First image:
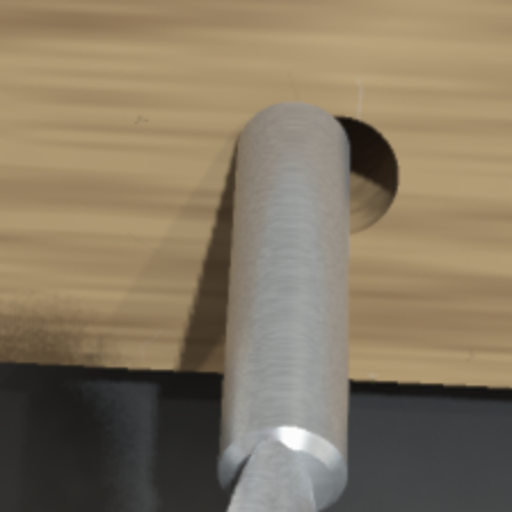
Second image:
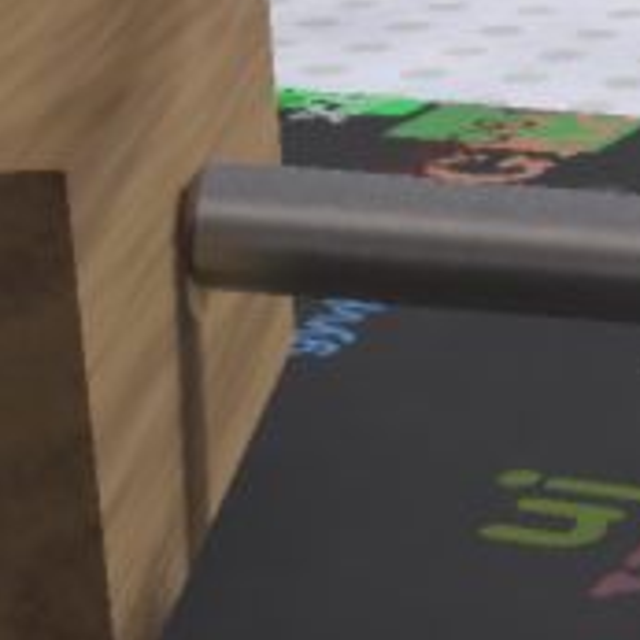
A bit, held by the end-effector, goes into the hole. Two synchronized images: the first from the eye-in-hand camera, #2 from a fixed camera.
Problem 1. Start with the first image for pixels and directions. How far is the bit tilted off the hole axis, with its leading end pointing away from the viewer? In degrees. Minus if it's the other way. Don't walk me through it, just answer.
-6
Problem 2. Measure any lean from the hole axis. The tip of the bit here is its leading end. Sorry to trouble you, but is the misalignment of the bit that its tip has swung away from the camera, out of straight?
No
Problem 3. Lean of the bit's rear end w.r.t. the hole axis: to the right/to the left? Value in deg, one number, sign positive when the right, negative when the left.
0
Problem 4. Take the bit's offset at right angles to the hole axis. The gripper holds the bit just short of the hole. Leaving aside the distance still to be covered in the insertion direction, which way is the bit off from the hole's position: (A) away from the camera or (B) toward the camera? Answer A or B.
B
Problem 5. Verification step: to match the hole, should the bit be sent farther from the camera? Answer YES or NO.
YES
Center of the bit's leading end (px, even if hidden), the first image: [293, 146]
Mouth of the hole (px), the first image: [335, 178]
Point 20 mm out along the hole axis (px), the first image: [333, 293]
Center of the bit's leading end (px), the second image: [192, 224]
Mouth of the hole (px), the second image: [197, 248]
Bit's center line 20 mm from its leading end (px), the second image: [417, 242]
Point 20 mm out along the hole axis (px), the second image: [416, 243]
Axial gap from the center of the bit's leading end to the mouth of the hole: 0.7 mm
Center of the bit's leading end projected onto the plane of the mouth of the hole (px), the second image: [185, 224]
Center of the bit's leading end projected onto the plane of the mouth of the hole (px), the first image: [294, 142]
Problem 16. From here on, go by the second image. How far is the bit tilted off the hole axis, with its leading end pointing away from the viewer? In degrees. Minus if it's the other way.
-2
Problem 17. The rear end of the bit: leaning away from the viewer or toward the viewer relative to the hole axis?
Away
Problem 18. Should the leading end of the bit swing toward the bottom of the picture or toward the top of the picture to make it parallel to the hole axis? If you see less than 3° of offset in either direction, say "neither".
Down
